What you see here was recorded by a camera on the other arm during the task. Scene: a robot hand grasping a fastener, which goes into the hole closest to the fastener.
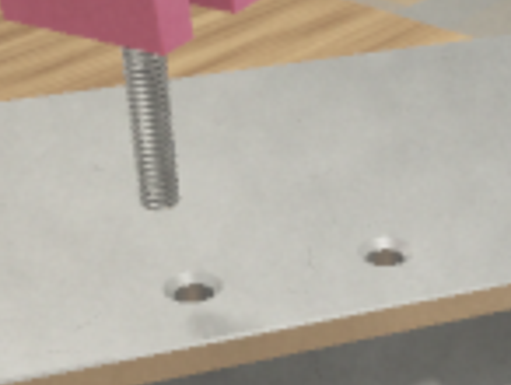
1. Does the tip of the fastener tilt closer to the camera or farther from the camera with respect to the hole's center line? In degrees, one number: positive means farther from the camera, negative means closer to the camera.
1
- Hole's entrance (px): [192, 286]
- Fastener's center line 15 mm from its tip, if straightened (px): [141, 79]
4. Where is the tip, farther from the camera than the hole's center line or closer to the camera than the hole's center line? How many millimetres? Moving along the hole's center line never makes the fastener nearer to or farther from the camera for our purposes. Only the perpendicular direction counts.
Closer, 0.4 mm
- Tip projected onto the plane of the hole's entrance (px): [172, 290]
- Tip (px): [159, 201]
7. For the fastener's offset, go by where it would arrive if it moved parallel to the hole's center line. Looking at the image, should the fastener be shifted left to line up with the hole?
No
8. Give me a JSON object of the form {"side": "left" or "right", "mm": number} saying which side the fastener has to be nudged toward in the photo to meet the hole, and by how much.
{"side": "right", "mm": 2.6}
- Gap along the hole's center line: 12.4 mm
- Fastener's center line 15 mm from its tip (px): [146, 80]
